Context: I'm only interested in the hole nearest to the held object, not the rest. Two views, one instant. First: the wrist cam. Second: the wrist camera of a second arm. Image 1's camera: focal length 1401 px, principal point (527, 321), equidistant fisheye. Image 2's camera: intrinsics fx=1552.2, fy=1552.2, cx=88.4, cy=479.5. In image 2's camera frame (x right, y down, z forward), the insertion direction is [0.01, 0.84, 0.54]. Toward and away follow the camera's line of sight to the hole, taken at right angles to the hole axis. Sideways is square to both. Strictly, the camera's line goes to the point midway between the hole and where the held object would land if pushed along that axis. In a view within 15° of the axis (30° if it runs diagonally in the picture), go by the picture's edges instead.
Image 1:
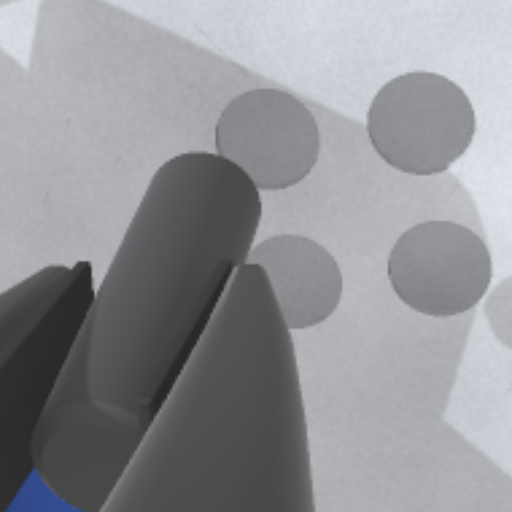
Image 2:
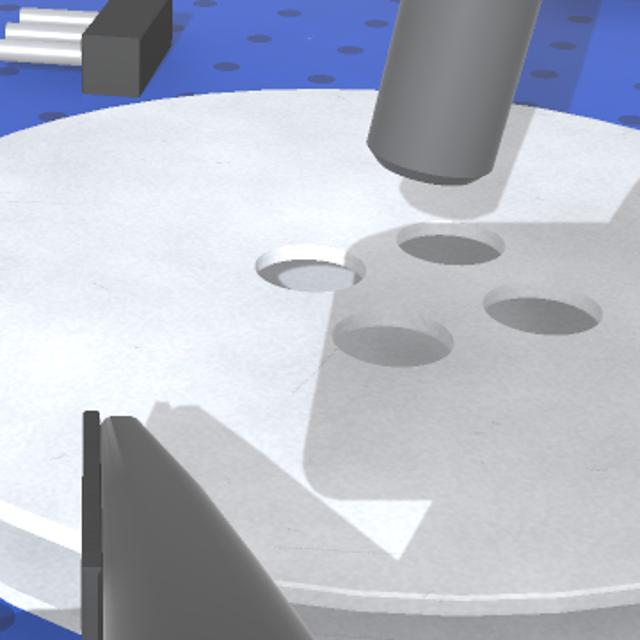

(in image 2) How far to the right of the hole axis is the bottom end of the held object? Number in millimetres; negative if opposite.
1.8
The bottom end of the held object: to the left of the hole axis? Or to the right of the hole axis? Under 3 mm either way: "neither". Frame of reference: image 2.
neither
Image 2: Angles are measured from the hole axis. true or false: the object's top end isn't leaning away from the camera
false
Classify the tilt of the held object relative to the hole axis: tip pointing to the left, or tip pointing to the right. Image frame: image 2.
Left
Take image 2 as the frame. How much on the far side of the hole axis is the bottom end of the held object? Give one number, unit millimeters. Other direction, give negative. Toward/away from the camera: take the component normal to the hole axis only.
-3.4
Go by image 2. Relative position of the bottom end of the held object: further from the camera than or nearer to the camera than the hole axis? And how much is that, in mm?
Nearer, 3.4 mm
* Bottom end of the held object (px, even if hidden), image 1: (206, 198)
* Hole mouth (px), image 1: (267, 139)
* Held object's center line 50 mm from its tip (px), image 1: (117, 423)
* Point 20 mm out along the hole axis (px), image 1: (242, 182)
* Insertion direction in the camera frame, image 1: [0.00, -0.42, 0.91]
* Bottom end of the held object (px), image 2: (426, 167)
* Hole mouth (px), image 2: (392, 337)
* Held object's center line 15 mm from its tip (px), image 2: (457, 48)
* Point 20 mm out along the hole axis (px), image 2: (407, 200)
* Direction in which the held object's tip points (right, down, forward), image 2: [-0.14, 0.85, 0.51]
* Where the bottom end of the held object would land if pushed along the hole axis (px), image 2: (405, 350)
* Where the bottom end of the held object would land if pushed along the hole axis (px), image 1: (242, 140)
